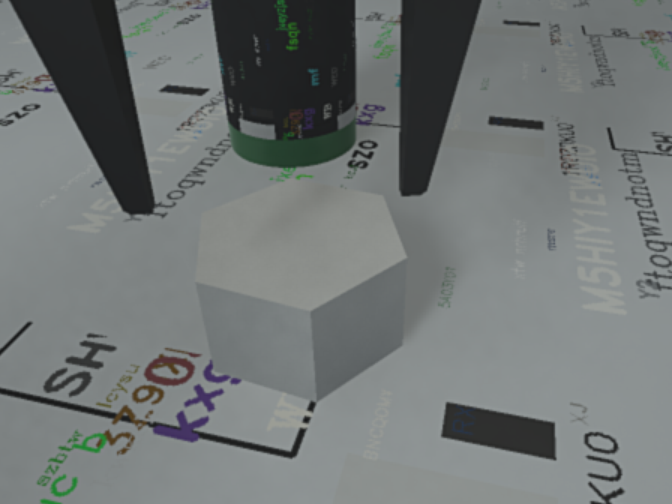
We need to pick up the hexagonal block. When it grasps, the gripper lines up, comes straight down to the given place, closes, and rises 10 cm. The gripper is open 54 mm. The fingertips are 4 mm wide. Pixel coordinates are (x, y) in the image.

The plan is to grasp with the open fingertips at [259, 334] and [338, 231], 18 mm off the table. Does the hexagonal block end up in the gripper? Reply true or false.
false
